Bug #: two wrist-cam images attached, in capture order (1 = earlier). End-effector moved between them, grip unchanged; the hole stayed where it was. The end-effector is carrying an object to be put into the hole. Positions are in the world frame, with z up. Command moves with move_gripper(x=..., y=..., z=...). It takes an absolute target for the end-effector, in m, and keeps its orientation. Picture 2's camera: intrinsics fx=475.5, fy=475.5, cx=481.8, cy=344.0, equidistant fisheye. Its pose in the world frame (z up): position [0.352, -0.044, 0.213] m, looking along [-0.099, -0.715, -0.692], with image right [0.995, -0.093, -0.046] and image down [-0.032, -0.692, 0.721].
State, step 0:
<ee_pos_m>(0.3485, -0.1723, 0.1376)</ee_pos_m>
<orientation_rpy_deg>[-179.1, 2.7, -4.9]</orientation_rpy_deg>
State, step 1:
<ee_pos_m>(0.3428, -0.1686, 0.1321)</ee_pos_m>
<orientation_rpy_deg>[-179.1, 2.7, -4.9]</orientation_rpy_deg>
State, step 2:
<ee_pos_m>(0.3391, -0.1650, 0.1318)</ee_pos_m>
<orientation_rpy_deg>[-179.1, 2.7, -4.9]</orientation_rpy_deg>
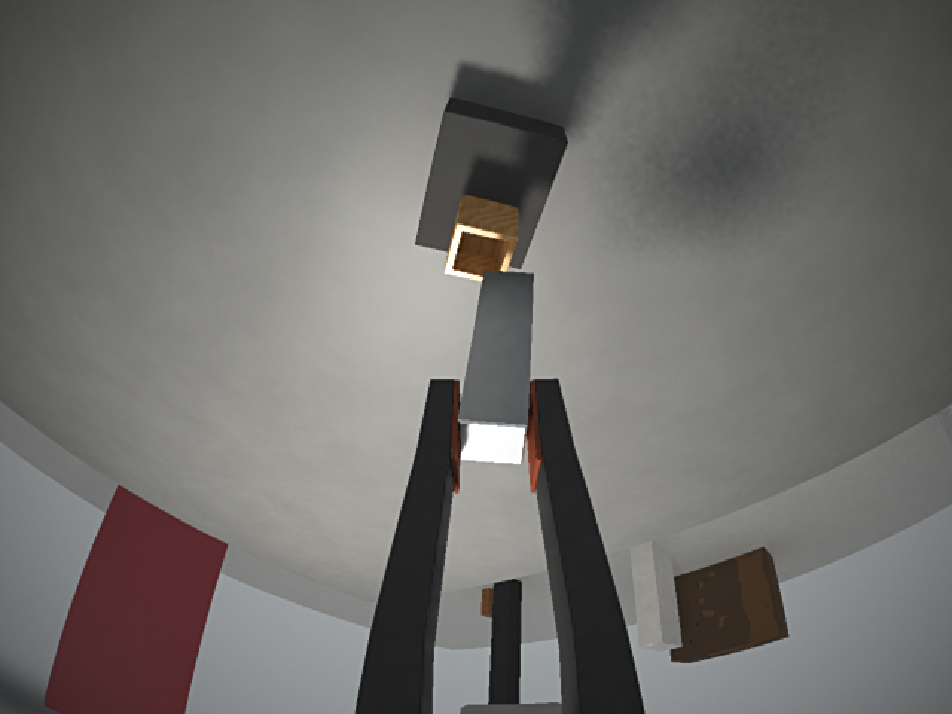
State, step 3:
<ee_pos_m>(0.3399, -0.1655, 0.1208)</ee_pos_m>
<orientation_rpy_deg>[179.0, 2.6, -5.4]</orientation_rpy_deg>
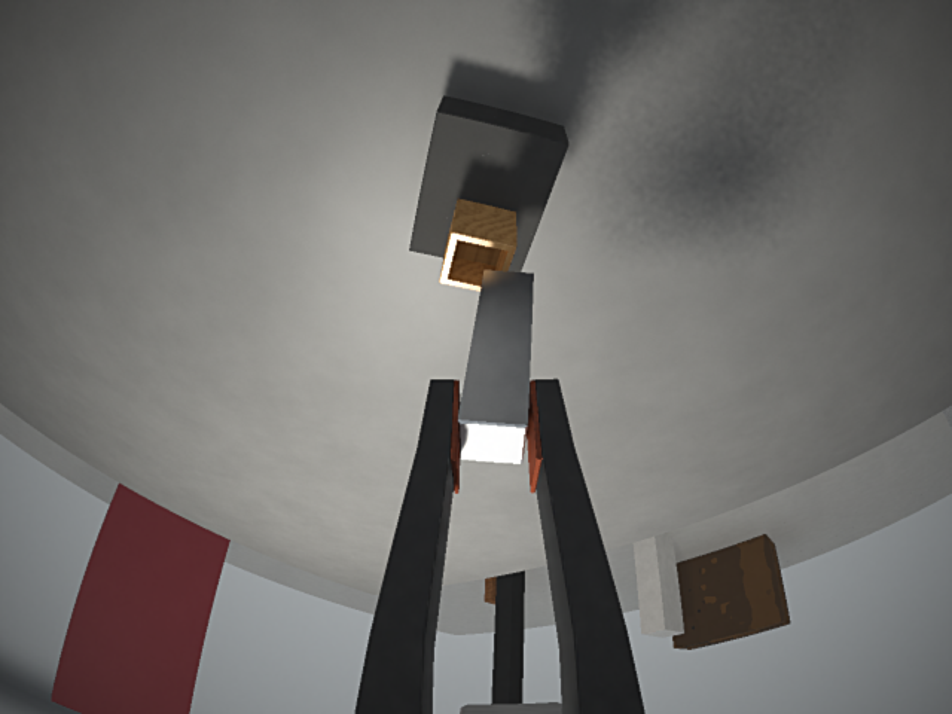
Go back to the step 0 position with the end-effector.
move_gripper(x=0.3485, y=-0.1723, z=0.1376)
